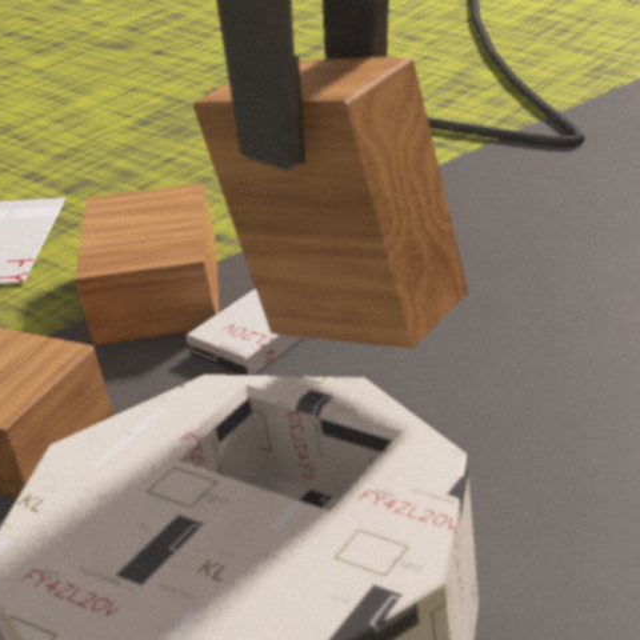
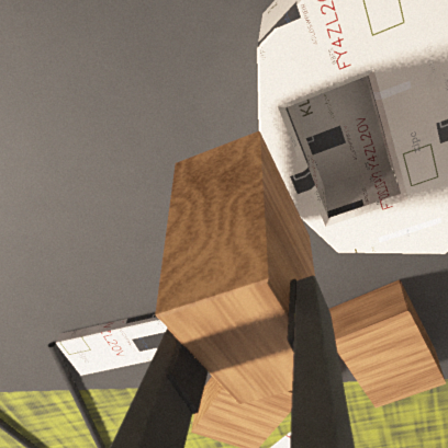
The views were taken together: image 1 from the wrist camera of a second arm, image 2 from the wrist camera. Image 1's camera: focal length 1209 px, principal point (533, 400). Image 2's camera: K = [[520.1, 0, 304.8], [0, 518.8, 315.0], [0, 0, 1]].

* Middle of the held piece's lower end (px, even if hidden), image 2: (247, 200)
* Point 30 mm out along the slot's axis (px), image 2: (356, 195)
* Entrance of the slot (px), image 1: (285, 444)
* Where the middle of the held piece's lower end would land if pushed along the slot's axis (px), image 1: (377, 373)

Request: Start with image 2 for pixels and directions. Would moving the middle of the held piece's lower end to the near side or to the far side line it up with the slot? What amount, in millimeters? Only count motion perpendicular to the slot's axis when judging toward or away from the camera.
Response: Near side, 6 mm

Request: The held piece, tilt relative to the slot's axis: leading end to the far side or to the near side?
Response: Near side

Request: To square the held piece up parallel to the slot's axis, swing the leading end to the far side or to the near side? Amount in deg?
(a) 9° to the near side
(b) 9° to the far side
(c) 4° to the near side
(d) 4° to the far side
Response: b
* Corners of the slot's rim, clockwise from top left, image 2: (285, 109), (369, 77), (402, 196), (328, 221)
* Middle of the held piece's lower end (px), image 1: (370, 314)
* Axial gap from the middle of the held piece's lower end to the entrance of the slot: 19 mm
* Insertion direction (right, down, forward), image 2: [-0.03, -0.64, 0.76]
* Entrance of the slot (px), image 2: (347, 155)
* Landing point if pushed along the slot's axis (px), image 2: (250, 176)

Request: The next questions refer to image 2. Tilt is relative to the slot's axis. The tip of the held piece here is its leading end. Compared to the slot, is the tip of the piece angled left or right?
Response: Left.
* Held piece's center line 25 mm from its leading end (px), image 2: (248, 252)
